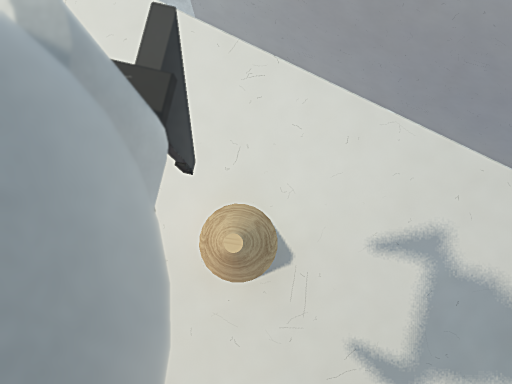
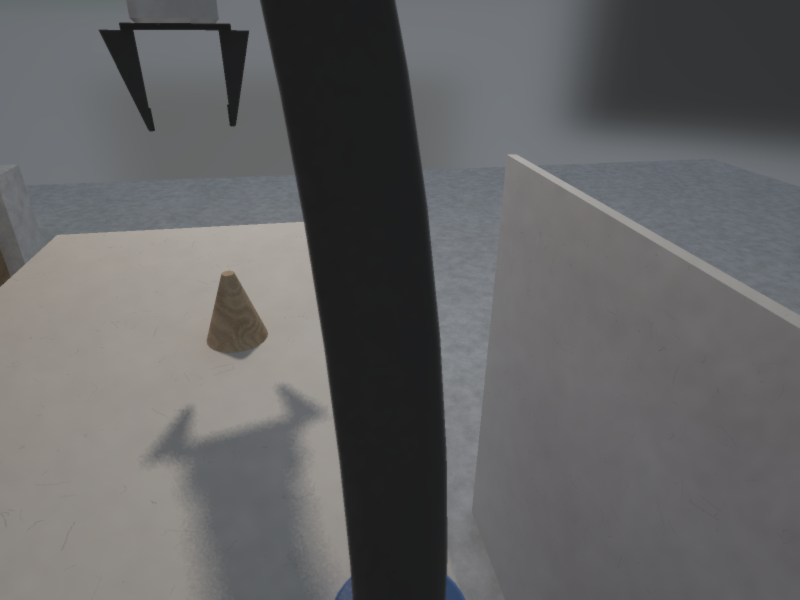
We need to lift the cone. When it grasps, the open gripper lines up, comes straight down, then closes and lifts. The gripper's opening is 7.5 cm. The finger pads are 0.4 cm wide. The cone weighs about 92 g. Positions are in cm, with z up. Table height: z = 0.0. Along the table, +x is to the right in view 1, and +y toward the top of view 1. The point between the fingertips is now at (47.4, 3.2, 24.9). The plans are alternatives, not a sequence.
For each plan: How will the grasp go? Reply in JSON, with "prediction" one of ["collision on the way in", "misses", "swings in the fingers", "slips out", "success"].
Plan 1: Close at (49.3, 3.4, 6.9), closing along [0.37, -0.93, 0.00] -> {"prediction": "success"}
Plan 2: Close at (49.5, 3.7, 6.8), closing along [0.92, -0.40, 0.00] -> {"prediction": "success"}
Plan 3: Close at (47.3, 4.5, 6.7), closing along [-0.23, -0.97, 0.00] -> {"prediction": "misses"}
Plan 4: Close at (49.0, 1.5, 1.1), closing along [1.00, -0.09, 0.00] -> {"prediction": "slips out"}
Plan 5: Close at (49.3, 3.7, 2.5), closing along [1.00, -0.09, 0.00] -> {"prediction": "success"}
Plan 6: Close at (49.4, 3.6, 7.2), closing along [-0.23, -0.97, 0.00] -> {"prediction": "success"}
